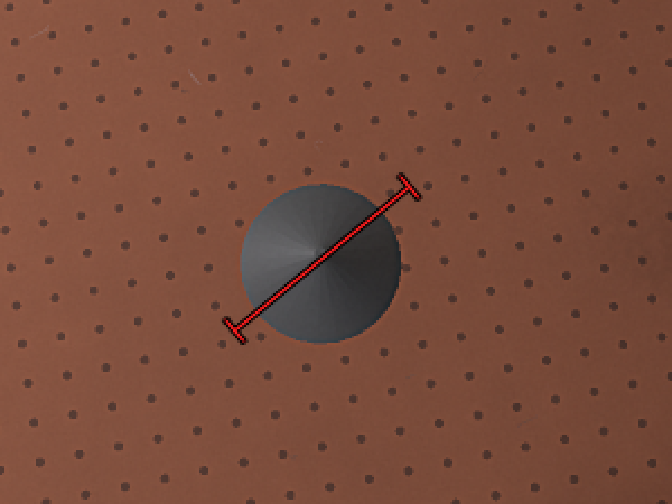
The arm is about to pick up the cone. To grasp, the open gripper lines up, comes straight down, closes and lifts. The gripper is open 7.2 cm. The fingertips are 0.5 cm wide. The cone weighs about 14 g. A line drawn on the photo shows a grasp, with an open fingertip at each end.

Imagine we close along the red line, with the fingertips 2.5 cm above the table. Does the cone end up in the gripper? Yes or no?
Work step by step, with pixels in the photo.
Open fingertips: [234, 330] and [409, 187]
Way in: clear.
Between the pads: nothing. They close 0.6 cm short of it.
Answer: No
